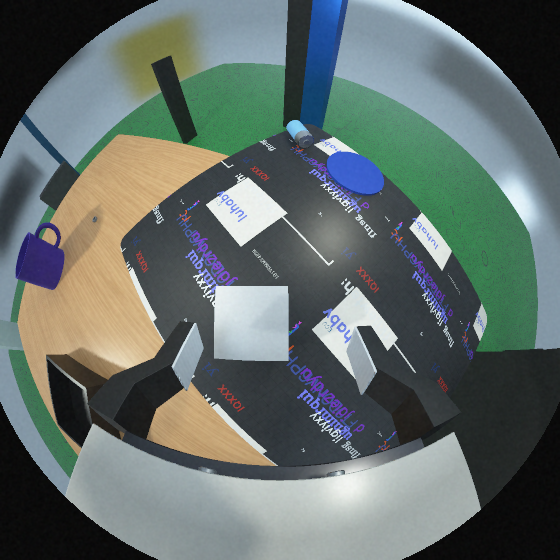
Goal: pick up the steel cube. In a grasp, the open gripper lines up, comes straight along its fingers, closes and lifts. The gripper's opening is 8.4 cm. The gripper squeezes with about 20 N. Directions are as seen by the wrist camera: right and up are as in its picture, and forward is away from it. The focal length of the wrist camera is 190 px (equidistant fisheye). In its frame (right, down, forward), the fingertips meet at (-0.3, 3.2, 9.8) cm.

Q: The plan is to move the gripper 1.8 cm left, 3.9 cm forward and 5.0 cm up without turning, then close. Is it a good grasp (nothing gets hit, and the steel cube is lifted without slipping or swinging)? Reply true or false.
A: false

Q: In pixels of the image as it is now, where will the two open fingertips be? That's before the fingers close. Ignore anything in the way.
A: (198, 255) and (309, 257)

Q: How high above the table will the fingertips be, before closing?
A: 5.3 cm

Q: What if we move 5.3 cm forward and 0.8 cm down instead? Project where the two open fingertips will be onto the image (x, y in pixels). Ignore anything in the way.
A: (226, 327) and (327, 329)

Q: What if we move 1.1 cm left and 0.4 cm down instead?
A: (184, 341) and (330, 348)
